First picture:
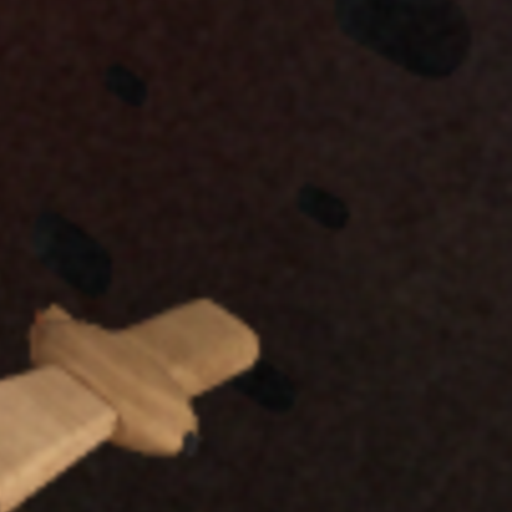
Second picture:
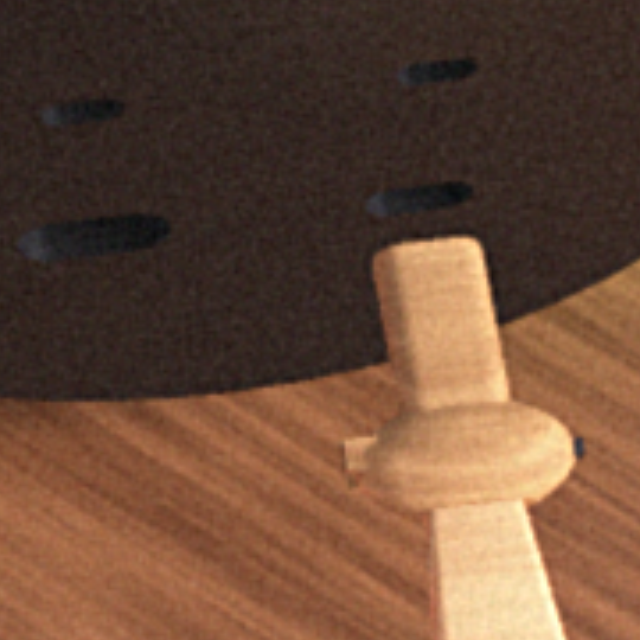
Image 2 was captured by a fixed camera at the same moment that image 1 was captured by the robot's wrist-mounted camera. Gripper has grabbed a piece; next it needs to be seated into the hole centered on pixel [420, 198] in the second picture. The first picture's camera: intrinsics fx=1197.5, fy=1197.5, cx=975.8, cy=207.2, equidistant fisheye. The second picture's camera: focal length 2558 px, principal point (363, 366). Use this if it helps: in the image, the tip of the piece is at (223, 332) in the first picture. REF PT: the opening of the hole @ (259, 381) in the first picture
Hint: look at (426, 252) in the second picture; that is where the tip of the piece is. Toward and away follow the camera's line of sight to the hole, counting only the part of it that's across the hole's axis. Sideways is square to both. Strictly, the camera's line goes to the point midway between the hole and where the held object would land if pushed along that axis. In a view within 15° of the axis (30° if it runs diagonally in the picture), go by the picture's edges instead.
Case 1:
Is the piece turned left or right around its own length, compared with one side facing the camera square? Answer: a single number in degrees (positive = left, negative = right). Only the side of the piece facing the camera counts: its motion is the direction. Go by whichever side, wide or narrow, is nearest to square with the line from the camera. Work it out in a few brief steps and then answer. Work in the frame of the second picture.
Across its leading end, its midline runs from (375, 258) to (476, 246)
Square to the camera, that would run from (375, 262) to (476, 243)
So it's rolled about 10° right
So: -10
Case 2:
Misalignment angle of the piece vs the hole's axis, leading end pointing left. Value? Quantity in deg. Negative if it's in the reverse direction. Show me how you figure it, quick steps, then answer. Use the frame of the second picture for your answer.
Leading end at (426, 252)
30 mm back along its center line: (477, 529)
If it were straight, that would be at (479, 523)
The difference has a component of 3.1 px left
At about 10.35 px/mm, that's 3.1 / 10.35 = 0.3 mm
Its tail end leans asin(0.3 / 30) = 1° that way, so its leading end points right
So: -1
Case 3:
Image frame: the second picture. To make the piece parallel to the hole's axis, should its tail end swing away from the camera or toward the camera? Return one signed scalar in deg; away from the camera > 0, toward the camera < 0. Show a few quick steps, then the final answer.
If it were straight, the piece would be seen about 63° from end-on
It's seen about 66° from end-on
Its tail end leans 66 - 63 = 3° away from the camera, so its leading end points toward the camera
So: -3
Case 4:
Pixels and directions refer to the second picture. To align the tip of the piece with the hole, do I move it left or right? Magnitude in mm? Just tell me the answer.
0.5 mm right
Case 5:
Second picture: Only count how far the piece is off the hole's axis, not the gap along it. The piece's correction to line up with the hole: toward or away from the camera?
Away
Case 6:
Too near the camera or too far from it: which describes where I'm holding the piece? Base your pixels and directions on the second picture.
Too near the camera.
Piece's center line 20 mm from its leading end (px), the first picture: (125, 378)
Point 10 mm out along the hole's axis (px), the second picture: (436, 281)
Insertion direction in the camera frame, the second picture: [-0.16, -0.89, 0.42]
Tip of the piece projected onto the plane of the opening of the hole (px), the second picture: (407, 159)
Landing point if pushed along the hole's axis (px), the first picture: (267, 315)
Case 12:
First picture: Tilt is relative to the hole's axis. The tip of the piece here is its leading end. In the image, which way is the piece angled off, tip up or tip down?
Tip up
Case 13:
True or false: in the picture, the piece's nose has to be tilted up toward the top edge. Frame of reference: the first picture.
False
